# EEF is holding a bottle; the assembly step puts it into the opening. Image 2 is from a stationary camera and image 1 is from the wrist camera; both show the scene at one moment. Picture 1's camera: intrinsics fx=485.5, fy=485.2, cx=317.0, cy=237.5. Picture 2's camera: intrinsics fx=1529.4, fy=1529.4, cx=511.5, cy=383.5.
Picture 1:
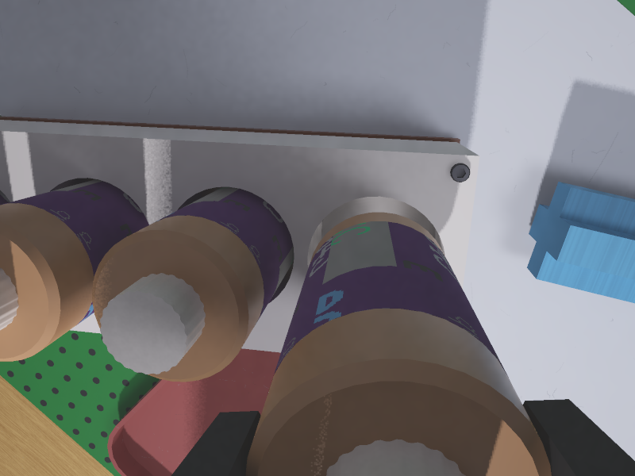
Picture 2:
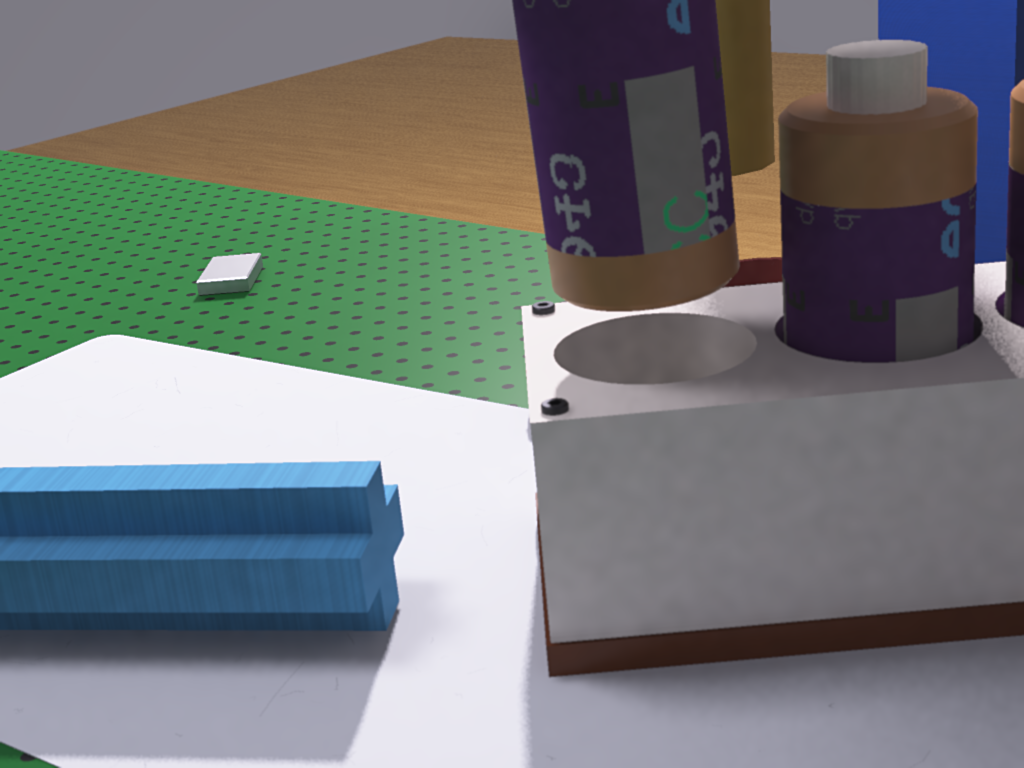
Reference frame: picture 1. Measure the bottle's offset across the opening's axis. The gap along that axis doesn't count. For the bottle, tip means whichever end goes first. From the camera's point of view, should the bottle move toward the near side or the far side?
Toward the far side.
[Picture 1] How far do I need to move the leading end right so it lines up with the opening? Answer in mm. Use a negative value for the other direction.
-1
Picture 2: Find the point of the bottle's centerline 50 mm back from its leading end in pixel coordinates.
[620, 64]
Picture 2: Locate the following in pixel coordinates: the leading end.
[646, 282]
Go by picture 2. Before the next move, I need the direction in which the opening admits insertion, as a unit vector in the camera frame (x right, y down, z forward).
[0.09, 0.93, 0.37]
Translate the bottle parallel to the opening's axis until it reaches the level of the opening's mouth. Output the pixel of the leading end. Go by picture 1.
[378, 261]
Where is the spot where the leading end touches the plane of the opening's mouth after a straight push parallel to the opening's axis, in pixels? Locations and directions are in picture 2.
[650, 348]
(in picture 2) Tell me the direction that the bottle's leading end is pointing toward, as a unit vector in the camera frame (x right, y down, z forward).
[0.14, 0.92, 0.36]
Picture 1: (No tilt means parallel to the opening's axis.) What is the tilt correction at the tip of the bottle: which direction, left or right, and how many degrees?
Right, 3°
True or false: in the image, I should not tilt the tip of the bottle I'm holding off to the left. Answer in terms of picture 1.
True
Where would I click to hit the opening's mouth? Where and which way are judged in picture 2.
[654, 346]
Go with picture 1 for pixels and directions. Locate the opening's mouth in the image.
[375, 263]
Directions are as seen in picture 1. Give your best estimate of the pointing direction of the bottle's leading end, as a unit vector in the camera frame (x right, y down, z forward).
[0.09, -0.27, 0.96]
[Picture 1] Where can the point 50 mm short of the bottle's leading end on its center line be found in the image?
[383, 359]
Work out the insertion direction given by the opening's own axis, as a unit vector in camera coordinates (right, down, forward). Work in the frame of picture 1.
[0.14, -0.27, 0.95]
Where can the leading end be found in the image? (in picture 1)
[377, 277]
